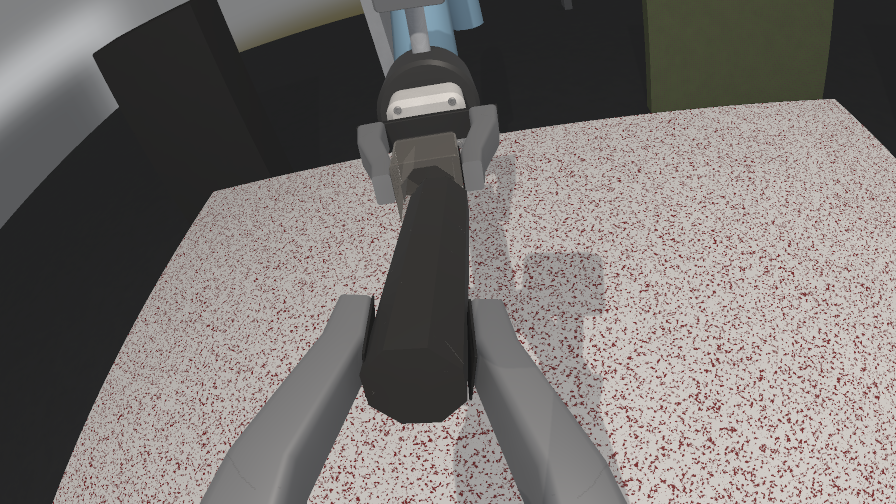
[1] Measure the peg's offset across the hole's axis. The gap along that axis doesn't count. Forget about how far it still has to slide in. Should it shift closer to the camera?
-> No

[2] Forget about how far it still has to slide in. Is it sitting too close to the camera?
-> Yes

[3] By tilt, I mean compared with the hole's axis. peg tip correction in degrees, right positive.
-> -4.3

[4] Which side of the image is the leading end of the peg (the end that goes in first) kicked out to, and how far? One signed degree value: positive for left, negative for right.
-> -4.3°

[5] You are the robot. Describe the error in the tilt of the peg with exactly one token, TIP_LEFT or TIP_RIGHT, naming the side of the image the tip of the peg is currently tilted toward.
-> TIP_RIGHT

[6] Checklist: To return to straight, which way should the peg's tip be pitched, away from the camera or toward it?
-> The tip should be pitched 4.6° toward the camera.

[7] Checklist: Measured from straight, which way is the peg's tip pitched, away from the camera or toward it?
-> The tip is pitched 4.6° away from the camera.

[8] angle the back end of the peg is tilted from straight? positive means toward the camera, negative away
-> +4.6°

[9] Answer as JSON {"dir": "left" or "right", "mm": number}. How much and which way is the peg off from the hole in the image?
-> {"dir": "right", "mm": 4.7}
